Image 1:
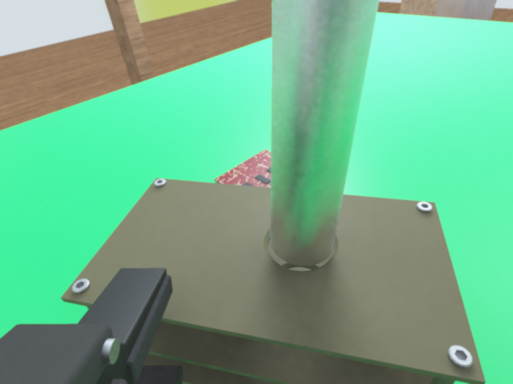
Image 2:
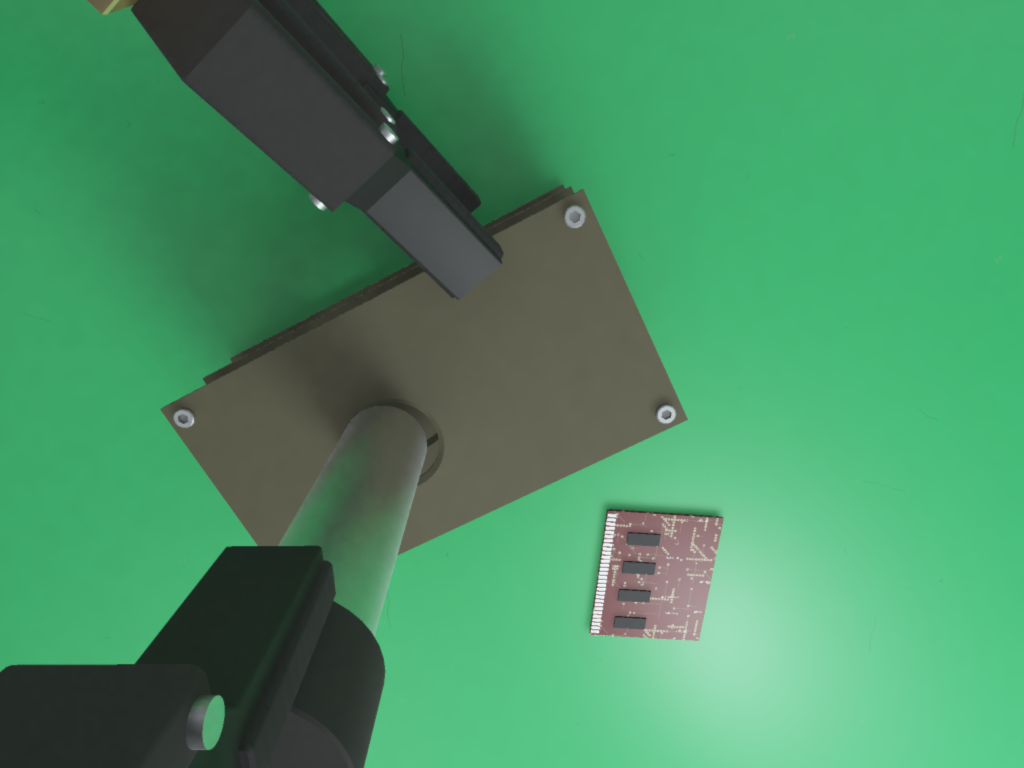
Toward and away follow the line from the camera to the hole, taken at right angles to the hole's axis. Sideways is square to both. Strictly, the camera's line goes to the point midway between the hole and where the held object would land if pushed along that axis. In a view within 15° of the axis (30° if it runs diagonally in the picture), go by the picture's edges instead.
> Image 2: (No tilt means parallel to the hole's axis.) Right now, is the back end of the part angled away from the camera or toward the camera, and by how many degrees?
Away from the camera, 3 degrees

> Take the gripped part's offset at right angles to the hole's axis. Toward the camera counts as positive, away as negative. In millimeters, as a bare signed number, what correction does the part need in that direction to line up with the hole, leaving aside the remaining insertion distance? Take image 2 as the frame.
-1.4

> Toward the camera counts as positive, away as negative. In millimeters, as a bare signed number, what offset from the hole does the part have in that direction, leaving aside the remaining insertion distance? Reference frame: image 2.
1.4

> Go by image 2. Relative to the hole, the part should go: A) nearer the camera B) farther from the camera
B

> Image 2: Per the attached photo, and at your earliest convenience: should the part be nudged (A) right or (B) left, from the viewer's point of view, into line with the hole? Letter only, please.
A

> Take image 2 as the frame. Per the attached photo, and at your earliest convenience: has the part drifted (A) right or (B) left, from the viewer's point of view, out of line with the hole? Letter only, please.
B
